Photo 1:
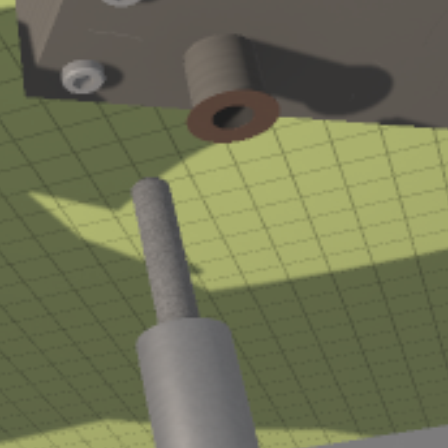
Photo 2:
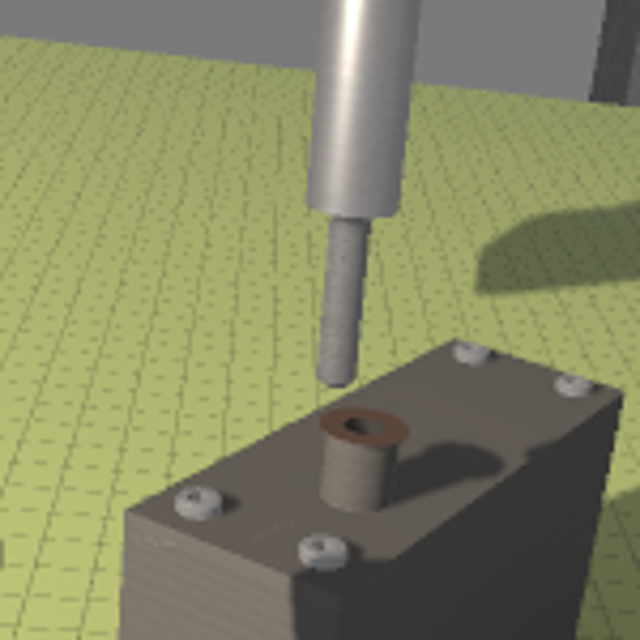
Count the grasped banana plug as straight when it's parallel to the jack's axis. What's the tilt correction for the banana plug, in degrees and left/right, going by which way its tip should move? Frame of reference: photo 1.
2° right
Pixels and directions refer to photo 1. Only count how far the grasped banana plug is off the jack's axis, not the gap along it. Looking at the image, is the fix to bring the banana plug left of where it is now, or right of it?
The fix is to bring it right.
